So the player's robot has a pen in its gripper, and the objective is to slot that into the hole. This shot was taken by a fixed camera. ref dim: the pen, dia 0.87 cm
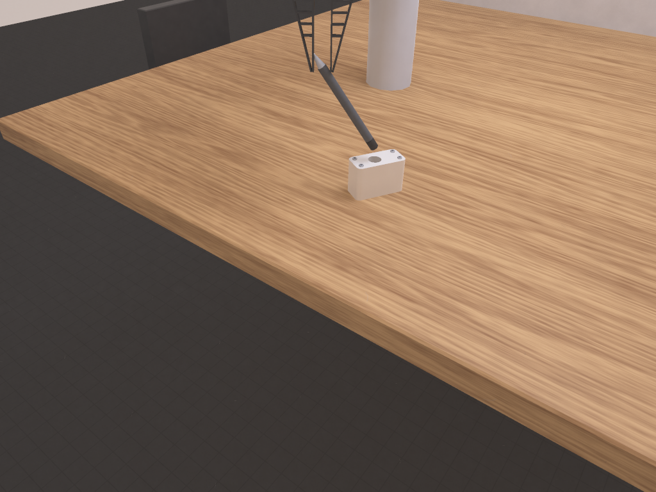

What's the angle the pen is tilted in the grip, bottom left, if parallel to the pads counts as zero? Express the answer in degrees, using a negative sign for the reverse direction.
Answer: -34

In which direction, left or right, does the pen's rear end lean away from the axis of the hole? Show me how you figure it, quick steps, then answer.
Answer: Bottom at [374, 148]
50 mm back along its center line: [348, 107]
If it were straight, that would be at [378, 99]
The difference has a component of 29.7 px left
At about 1.06 px/mm, that's 29.7 / 1.06 = 28.0 mm
Its rear end leans asin(28.0 / 50) = 34° that way, so its bottom points right
=> left

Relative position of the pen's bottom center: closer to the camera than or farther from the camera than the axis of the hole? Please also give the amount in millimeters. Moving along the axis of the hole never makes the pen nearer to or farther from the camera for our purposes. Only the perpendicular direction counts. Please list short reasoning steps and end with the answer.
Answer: Bottom at [374, 148], hole at [374, 159]
Gap along the axis ≈ 12.7 mm
Pushed straight in, it lands at [373, 159]
Its miss has a component of 0.2 px closer to the camera
Scale that way ≈ 0.47 px/mm
Offset = 0.2 / 0.47 = 0.4 mm
=> closer, 0.4 mm
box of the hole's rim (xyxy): [367, 156, 381, 162]
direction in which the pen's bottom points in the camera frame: [0.55, 0.68, 0.48]
